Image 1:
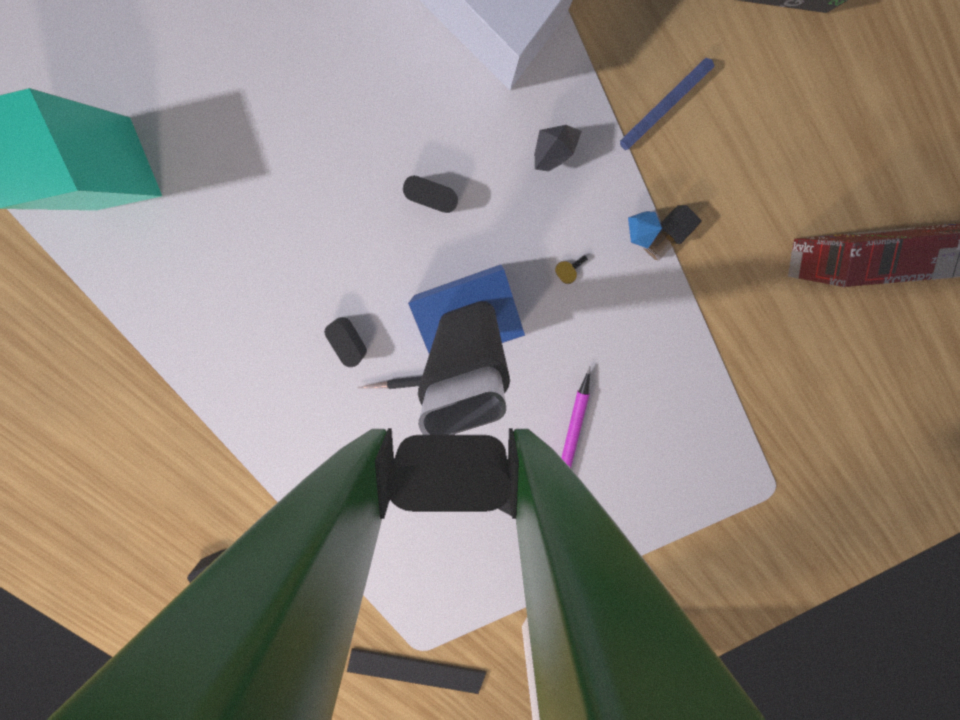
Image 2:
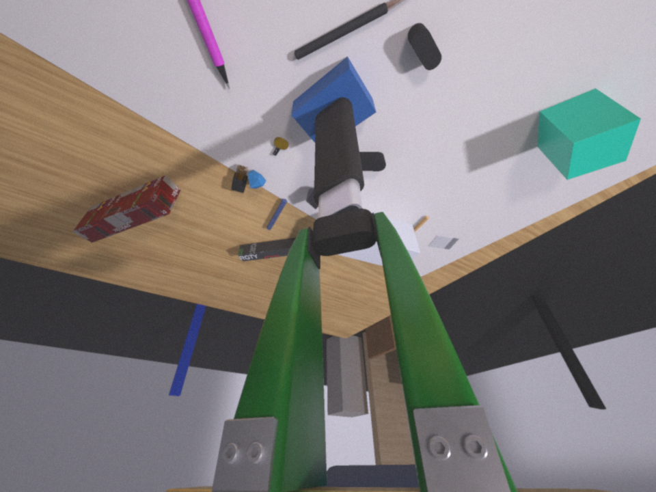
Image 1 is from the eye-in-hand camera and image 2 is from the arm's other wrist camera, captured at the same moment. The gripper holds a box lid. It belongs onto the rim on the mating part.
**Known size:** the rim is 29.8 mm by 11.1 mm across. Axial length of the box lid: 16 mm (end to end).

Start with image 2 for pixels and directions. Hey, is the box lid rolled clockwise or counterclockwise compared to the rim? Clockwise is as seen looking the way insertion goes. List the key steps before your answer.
Across its leading end, its midline runs from (314, 227) to (372, 215)
Matched to the rim, that would run from (318, 233) to (368, 208)
So it's rolled about 19° clockwise
=> Clockwise

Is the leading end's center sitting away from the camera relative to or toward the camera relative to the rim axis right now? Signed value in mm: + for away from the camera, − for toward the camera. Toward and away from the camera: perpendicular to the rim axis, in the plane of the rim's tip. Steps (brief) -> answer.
Image 2: leading end at (342, 221), rim at (340, 217)
Image 1: leading end at (451, 455), rim at (462, 416)
Let g be the gap along the axis, d the offset away from image 2's camera, and s the offset to the right in image 2
s ≈ 1.3 mm
In image 2 it looks 2.4 mm out along the axis: 0.72 g + 0.7 d = 2.4
In image 1 it looks 12.0 mm out along the axis: 0.46 g - 0.88 d - 0.14 s = 12.0
Solving: g = 11.1 mm, d = -8.0 mm
=> -8.0

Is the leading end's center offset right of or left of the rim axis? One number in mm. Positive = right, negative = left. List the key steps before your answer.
Leading end at (342, 221), rim at (340, 217)
Gap along the axis ≈ 11.2 mm
Pushed straight on, it lands at (341, 207)
Its miss has a component of 2.2 px right
Scale that way ≈ 1.69 px/mm
Offset = 2.2 / 1.69 = 1.3 mm
=> 1.3

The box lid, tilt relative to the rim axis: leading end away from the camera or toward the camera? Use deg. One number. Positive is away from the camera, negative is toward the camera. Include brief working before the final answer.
If it were straight, the box lid would be seen about 47° from end-on
It's seen about 47° from end-on
Its back end leans 47 - 47 = 0°
=> 0

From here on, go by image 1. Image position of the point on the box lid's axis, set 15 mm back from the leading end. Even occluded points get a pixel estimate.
(449, 486)

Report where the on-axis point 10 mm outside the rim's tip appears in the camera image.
(461, 431)

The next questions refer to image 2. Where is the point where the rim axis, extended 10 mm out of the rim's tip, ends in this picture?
(340, 229)

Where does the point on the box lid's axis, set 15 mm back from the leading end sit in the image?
(344, 242)

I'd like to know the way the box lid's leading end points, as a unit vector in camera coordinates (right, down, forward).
[-0.01, -0.77, 0.63]

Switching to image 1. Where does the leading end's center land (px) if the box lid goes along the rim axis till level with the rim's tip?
(453, 436)

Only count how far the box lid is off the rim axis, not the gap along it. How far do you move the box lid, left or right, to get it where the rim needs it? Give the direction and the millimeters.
2.4 mm right

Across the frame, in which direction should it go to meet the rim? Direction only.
right
